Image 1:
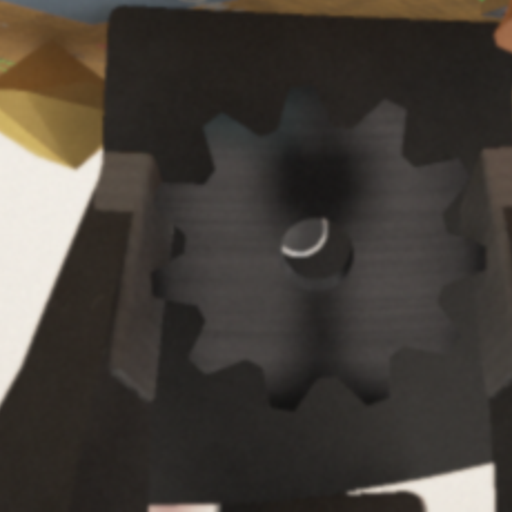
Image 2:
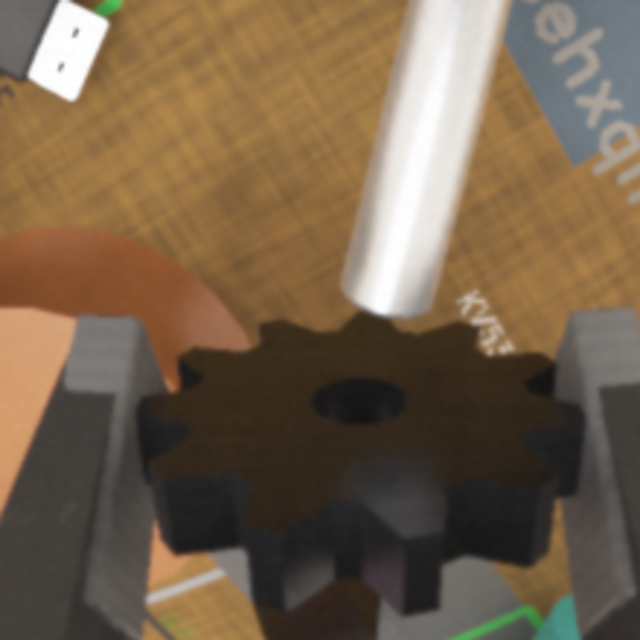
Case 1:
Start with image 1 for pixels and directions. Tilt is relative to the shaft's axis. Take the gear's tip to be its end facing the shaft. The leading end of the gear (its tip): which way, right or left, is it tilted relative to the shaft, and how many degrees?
Right, 14°
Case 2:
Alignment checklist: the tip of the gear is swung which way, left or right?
right
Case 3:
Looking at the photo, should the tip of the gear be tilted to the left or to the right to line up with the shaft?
To the left.
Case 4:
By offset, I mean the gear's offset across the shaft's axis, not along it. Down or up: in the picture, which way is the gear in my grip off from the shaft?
down
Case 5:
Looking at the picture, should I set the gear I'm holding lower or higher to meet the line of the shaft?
higher
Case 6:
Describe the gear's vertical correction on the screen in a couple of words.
Move it up
